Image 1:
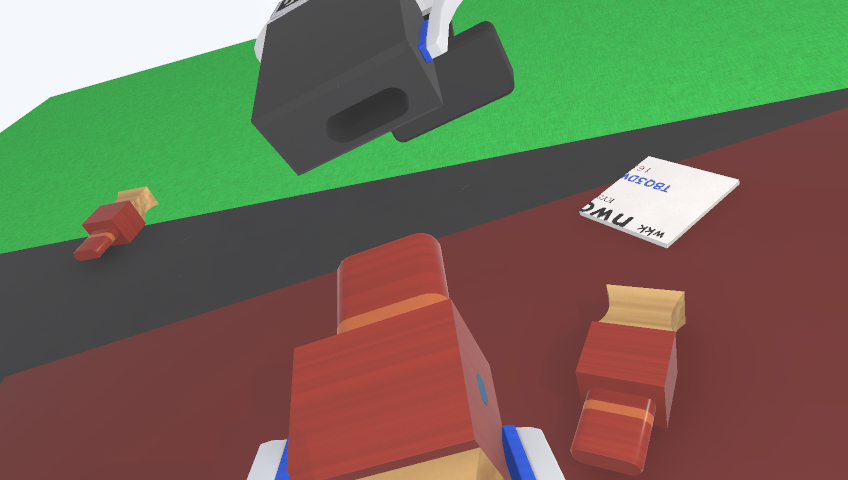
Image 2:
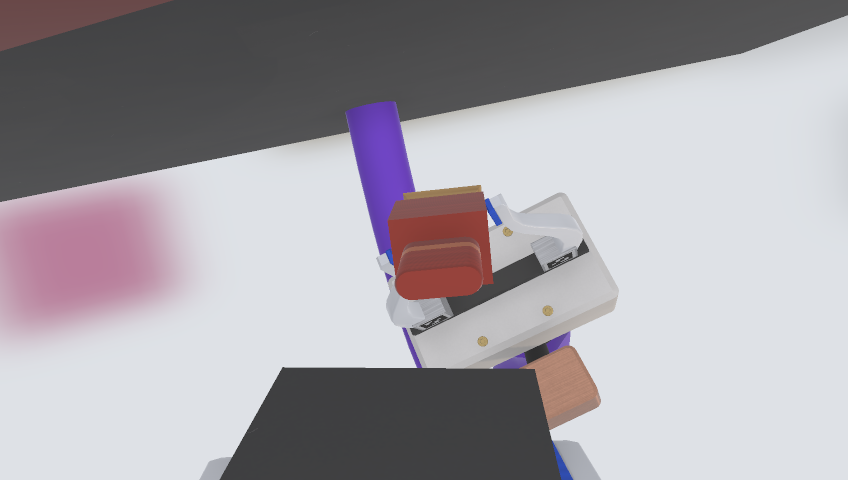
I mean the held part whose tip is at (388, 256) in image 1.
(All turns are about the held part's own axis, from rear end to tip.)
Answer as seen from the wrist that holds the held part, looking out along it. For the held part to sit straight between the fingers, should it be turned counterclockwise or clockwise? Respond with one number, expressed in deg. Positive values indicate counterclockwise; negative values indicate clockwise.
-22
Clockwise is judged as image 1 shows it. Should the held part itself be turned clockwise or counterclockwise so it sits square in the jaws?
Clockwise
